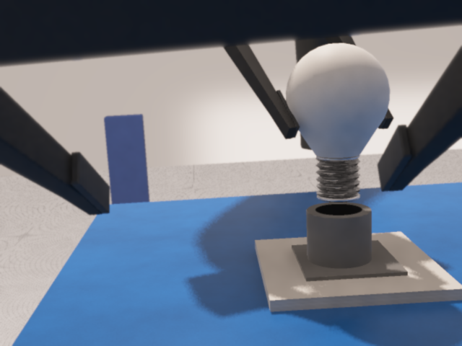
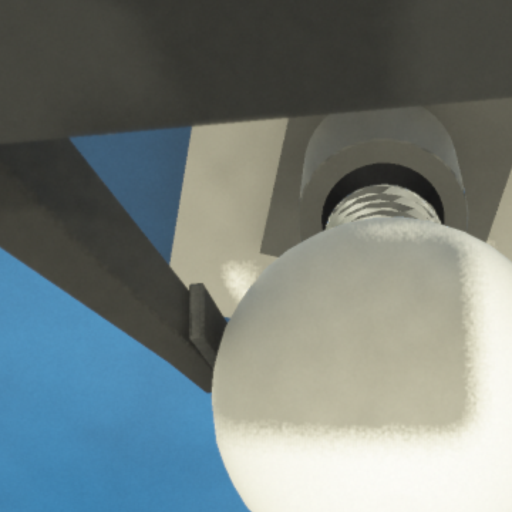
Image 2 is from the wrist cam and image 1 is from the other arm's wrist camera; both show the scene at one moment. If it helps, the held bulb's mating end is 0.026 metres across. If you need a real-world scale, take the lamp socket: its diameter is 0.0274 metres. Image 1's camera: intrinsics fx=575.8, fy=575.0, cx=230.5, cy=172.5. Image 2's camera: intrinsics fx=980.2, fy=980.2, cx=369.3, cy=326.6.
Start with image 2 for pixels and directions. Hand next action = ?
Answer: It's lined up and straight, so slide it straight in.
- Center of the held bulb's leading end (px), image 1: (338, 197)
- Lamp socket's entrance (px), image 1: (338, 209)
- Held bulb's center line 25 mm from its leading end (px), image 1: (337, 155)
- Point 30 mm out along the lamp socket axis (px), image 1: (337, 159)
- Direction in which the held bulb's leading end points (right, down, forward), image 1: [0.05, 0.98, 0.19]
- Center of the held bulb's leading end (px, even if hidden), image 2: (382, 236)
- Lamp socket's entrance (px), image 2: (383, 220)
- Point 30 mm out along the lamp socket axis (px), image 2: (386, 285)
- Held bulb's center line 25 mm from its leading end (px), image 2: (386, 292)
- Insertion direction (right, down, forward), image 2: [-0.01, -0.51, 0.86]
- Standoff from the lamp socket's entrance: 7.3 mm
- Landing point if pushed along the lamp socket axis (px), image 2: (382, 222)
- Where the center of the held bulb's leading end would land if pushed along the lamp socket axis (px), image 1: (338, 209)
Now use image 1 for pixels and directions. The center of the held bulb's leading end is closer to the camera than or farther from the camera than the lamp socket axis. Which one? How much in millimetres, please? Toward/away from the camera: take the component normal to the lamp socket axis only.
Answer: 0.5 mm closer
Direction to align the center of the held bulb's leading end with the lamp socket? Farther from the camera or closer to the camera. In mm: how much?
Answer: 0.5 mm farther
